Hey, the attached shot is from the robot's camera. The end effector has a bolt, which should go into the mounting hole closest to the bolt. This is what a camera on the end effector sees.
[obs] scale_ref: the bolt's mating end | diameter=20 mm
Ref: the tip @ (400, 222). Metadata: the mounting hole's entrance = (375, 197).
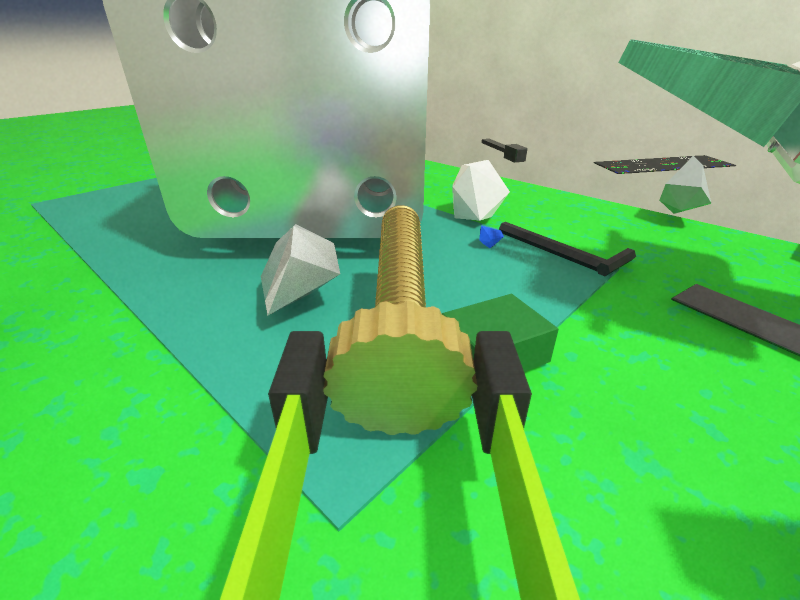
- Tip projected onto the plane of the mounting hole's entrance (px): (400, 203)
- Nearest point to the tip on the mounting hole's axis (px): (372, 215)

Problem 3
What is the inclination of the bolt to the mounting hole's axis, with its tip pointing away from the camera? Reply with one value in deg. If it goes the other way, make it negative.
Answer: -6
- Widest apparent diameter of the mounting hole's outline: 36 px
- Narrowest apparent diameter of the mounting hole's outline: 35 px

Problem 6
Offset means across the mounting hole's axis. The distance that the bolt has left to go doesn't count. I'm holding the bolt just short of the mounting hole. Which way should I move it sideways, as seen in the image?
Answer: Left.
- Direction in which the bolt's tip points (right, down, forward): [0.00, -0.62, 0.78]

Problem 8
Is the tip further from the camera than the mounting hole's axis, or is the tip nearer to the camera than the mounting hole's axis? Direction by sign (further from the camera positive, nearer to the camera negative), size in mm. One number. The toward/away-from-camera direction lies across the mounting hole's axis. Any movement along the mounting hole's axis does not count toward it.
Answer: 2

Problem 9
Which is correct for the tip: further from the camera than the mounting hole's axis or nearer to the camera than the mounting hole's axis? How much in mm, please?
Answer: Further, 2 mm
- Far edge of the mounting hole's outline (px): (374, 214)
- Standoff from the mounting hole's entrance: 28 mm
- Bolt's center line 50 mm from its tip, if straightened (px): (401, 268)
